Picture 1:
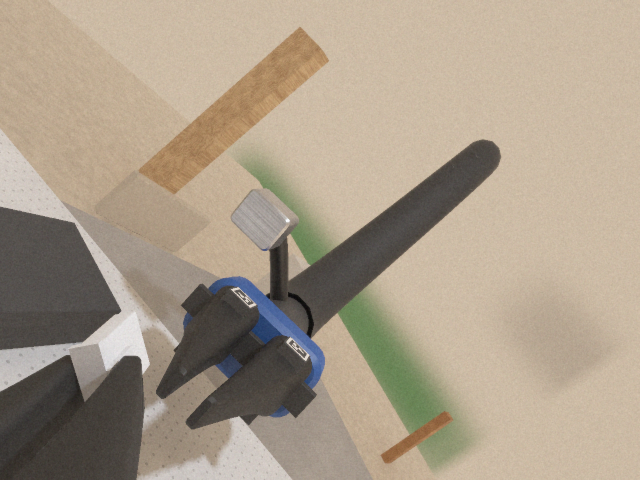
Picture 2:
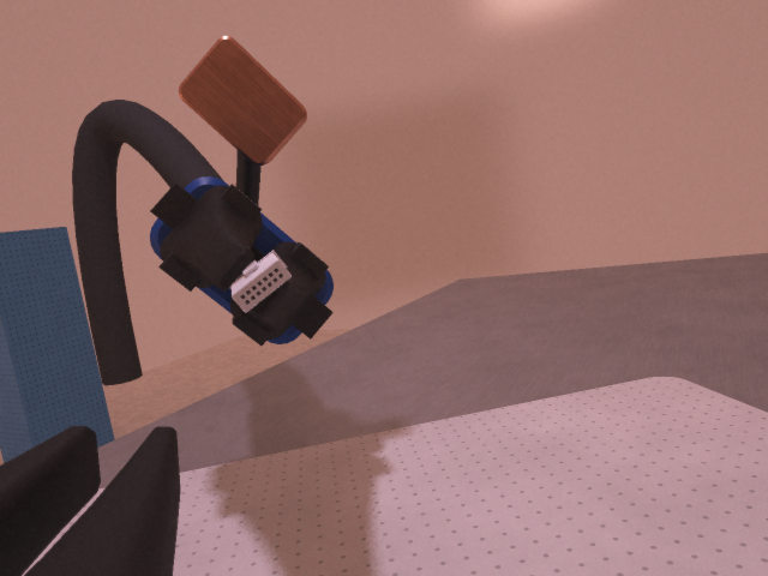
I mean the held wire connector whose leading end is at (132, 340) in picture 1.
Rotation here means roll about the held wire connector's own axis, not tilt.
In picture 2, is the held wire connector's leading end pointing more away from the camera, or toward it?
toward
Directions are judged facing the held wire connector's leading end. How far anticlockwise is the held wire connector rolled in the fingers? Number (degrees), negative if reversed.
-11
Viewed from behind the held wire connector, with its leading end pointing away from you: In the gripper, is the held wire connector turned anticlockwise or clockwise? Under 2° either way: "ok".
anticlockwise
